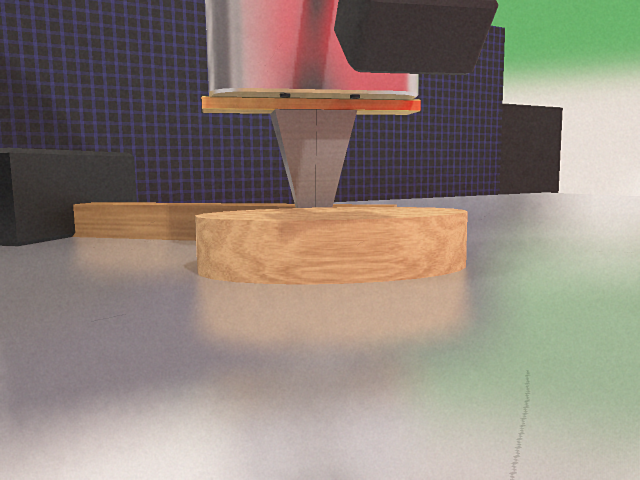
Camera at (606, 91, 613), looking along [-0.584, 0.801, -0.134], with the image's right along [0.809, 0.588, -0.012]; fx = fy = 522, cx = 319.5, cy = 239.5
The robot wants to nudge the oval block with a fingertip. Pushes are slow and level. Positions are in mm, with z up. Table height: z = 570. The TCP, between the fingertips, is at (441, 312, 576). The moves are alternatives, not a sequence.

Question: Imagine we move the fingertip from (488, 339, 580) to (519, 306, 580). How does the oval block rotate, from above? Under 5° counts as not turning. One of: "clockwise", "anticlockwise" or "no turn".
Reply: clockwise

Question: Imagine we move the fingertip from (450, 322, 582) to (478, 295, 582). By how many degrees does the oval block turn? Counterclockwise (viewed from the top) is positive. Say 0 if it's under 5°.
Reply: -8

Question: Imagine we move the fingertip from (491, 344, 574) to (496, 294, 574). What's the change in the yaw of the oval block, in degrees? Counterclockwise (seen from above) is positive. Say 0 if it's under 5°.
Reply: -17

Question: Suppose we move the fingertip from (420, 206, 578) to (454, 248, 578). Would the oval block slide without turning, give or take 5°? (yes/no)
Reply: yes

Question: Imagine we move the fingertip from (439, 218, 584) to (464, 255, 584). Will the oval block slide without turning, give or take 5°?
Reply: Yes

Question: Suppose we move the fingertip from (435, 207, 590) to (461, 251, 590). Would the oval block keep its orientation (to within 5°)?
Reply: Yes
